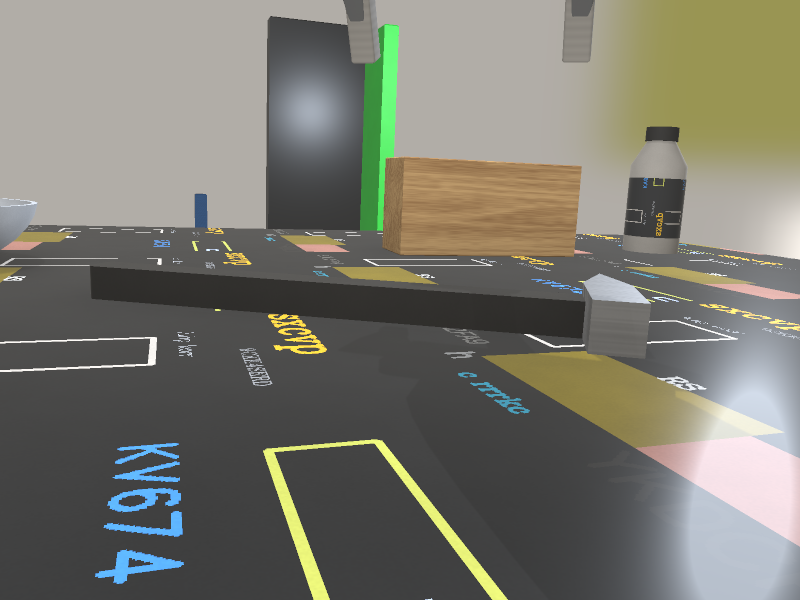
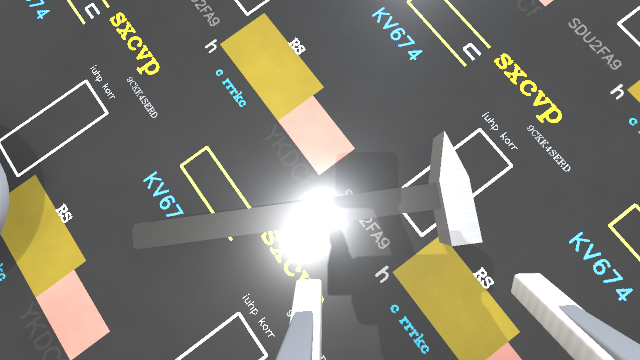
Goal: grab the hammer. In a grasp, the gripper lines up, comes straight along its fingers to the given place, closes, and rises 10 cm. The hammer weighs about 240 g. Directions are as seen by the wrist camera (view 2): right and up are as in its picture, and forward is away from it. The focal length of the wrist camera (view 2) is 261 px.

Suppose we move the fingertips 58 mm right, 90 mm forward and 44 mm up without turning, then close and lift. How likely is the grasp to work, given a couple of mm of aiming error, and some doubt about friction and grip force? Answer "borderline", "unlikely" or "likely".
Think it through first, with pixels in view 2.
Open fingertips: (402, 173) and (499, 169)
Their height above the table: 17 mm
Way in: clear.
The fingers overlap it by 5 mm from their tips.
Width at the pads: 19 mm
Once gripped, the pads press on it about 10° from head-on.
Weight: about 240 g
Center of mass: (424, 200)
The pads can hold that.
Answer: likely

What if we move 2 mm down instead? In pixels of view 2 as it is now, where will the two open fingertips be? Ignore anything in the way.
(321, 294) and (510, 289)

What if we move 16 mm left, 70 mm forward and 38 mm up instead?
(295, 182) and (403, 177)

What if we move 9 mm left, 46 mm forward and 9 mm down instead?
(304, 269) and (431, 265)

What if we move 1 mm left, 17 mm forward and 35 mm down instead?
(320, 354) and (480, 351)
